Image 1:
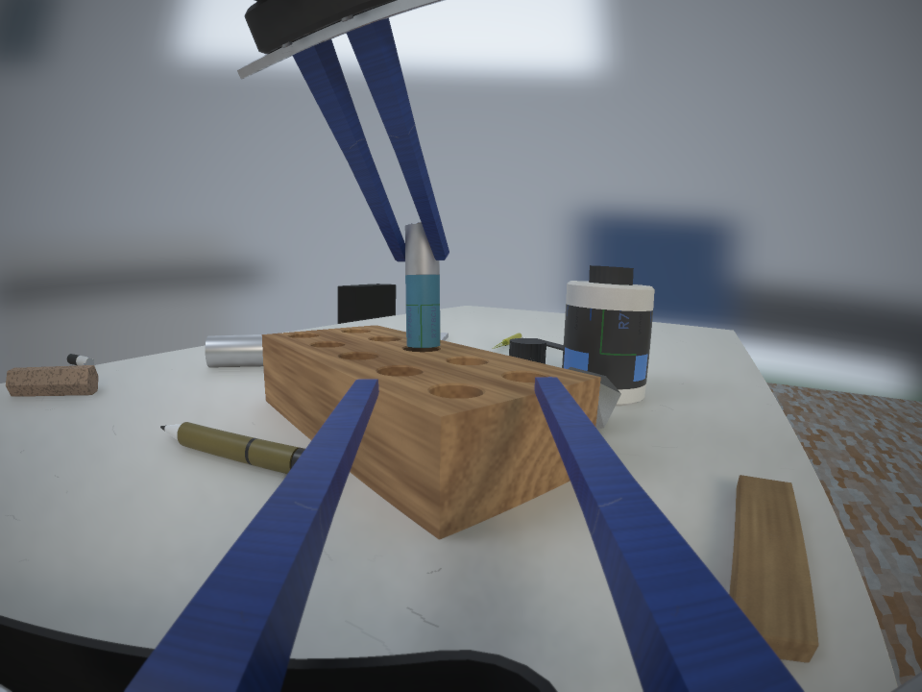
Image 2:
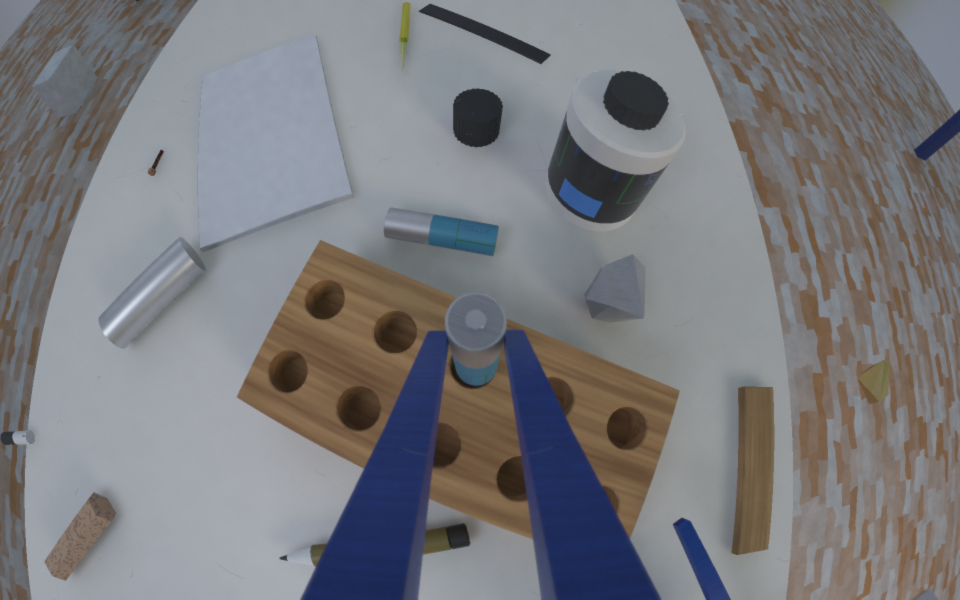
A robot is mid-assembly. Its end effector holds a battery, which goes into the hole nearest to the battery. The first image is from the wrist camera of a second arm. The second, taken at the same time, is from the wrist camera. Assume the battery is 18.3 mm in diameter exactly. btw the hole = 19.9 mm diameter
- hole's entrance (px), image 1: [421, 348]
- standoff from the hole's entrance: 1.4 mm
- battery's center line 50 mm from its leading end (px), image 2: [476, 334]
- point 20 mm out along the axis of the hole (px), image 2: [474, 356]
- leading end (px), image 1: [423, 346]

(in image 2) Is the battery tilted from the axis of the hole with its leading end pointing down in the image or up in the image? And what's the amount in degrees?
down, 1°
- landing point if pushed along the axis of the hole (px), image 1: [423, 348]
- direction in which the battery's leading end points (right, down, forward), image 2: [-0.01, 0.34, 0.94]
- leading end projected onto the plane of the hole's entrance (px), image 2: [476, 365]
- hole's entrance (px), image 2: [472, 365]
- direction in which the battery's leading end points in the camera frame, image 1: [0.01, 0.99, 0.14]
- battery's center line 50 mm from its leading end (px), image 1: [422, 252]
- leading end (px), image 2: [476, 365]

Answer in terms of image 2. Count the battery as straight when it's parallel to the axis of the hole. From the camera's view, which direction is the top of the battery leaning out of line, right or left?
Left

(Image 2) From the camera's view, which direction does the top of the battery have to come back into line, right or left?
Right
